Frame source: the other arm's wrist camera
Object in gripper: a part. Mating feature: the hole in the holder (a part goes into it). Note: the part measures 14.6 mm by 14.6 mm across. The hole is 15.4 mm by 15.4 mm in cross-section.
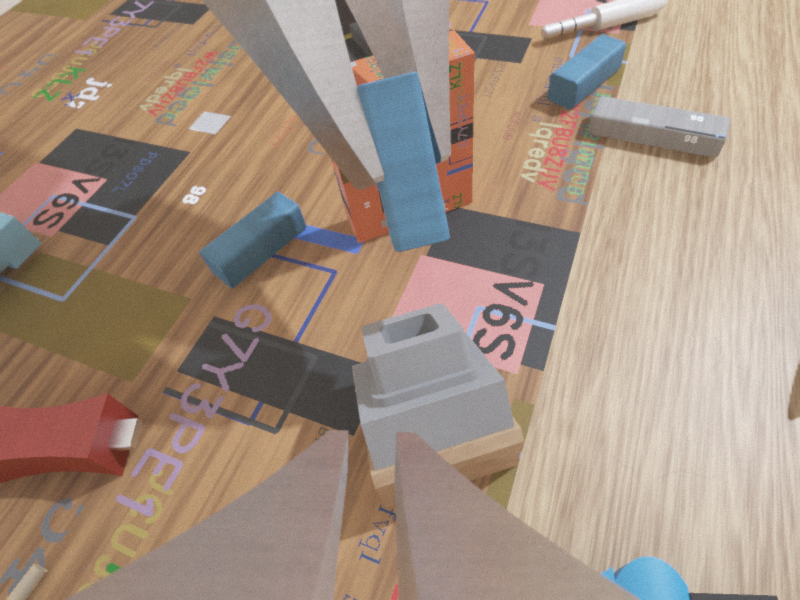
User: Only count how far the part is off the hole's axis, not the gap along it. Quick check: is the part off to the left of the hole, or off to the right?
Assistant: It's off to the right.

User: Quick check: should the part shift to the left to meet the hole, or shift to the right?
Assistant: It should shift to the left.

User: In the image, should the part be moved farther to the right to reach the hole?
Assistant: No

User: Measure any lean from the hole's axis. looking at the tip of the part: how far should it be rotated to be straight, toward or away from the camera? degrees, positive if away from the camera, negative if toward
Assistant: -3°

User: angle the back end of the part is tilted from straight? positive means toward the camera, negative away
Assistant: +3°

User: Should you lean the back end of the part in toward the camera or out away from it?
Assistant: away
